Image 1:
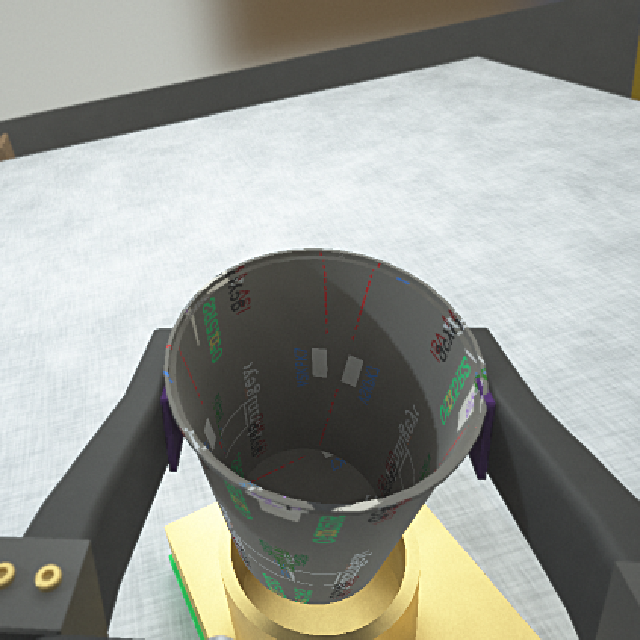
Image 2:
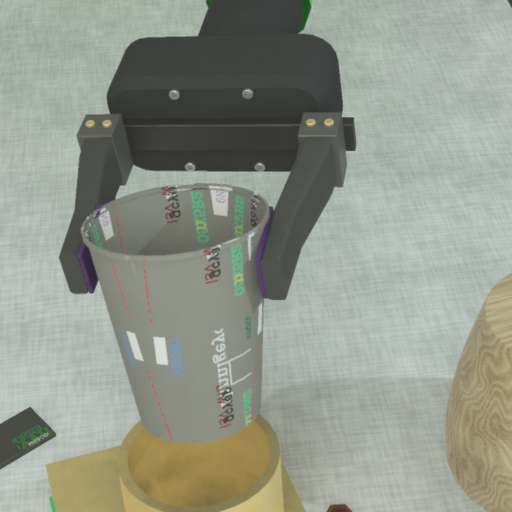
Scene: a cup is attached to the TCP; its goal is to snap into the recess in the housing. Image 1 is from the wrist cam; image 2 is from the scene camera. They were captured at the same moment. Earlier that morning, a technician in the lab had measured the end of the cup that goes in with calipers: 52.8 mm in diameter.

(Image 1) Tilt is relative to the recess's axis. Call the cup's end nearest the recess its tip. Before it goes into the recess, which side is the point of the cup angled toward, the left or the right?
It's angled toward the left.

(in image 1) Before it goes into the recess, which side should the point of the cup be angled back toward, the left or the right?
It should be angled back toward the right.

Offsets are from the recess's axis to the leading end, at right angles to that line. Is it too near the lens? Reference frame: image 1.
Yes

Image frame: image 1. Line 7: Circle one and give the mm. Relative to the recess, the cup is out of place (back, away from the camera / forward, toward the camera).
Forward, toward the camera, 5.0 mm

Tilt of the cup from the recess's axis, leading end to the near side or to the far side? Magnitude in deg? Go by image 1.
far side, 11 degrees

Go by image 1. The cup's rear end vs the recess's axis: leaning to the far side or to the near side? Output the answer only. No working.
near side
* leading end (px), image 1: [308, 518]
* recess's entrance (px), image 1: [315, 543]
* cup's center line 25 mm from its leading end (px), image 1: [310, 483]
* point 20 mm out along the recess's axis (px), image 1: [313, 509]
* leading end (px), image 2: [200, 409]
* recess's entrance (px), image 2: [198, 453]
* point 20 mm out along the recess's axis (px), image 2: [194, 420]
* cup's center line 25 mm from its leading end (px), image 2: [194, 359]
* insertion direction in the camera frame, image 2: [0.07, 0.82, 0.57]
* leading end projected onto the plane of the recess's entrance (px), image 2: [204, 446]
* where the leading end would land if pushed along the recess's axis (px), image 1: [311, 556]
